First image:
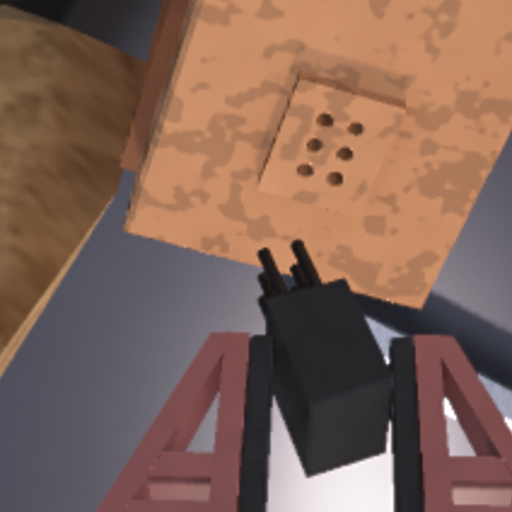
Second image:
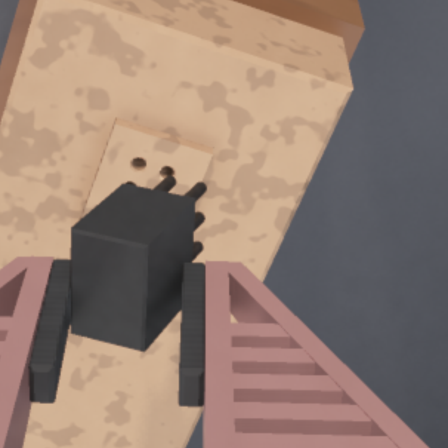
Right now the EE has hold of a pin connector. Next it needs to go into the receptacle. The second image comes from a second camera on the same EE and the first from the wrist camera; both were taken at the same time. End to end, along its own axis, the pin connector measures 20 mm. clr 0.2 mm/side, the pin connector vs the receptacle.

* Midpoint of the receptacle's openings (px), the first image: (329, 150)
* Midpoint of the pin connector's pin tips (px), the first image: (279, 271)
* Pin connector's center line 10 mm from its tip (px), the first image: (313, 348)
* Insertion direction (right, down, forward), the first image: [0.01, -0.50, 0.86]
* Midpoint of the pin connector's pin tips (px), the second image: (184, 214)
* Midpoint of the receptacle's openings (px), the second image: (143, 193)
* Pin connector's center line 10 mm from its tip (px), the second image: (147, 251)
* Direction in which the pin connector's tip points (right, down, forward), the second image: [0.37, -0.39, 0.84]
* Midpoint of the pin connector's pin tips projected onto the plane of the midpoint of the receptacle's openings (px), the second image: (186, 153)
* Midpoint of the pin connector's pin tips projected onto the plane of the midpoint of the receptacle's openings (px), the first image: (284, 190)
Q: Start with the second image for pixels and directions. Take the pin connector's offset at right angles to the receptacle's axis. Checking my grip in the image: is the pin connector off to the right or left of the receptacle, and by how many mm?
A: Right, 5 mm
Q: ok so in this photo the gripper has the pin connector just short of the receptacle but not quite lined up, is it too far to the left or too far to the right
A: too far to the right
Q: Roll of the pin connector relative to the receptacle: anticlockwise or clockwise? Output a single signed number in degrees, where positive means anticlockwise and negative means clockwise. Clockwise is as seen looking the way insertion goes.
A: 18
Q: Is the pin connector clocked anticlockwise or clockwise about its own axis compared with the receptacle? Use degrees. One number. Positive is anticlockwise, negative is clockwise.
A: 18
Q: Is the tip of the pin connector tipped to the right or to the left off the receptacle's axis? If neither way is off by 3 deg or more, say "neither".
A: Right
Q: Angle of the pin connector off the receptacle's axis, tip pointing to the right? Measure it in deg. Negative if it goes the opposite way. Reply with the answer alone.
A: 22
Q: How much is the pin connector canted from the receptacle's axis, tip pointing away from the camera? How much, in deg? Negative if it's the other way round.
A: 7
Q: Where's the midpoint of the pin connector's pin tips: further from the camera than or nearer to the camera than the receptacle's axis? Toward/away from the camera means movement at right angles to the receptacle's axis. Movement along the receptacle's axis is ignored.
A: Nearer
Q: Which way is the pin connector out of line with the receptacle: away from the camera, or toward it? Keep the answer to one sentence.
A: It is out of line toward the camera.
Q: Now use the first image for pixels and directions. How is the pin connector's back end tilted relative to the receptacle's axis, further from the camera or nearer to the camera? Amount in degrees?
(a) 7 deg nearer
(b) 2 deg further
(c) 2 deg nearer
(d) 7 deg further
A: d
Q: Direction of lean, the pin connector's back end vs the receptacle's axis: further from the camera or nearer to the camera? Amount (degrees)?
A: Further, 7 deg
